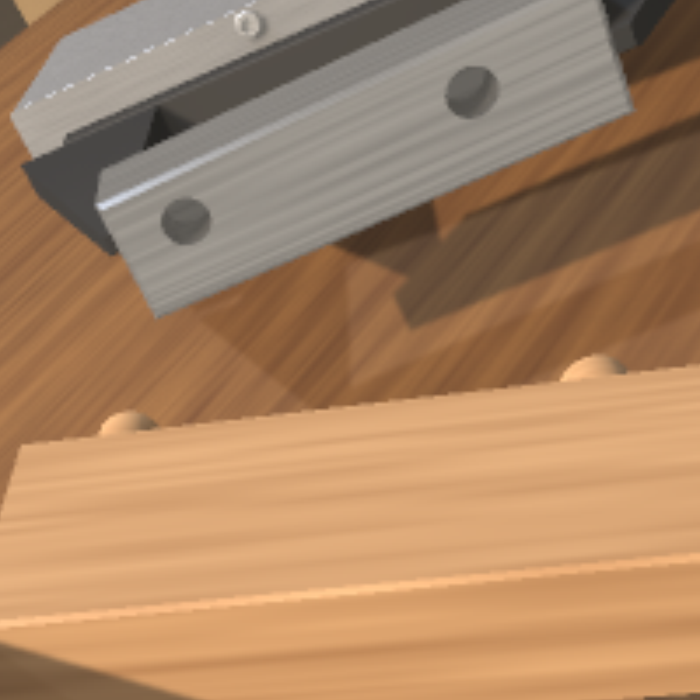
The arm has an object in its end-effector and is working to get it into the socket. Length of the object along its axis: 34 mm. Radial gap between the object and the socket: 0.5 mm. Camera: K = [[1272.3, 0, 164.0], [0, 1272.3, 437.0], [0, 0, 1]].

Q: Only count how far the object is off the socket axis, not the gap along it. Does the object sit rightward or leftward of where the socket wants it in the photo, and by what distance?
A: Leftward, 3.9 mm
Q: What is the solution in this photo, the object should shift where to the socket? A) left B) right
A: B
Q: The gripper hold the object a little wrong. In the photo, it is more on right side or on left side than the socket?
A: Left side
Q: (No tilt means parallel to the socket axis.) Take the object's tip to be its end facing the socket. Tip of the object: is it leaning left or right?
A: Right.
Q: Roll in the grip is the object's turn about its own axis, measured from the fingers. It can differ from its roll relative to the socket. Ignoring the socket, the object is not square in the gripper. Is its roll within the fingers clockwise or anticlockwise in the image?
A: Anticlockwise
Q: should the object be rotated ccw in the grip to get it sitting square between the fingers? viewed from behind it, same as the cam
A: no
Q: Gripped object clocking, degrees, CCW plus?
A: +4.8°
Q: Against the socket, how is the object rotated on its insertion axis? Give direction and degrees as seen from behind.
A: Clockwise 15.6°
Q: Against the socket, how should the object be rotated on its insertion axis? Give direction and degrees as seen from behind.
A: Anticlockwise 15.6°
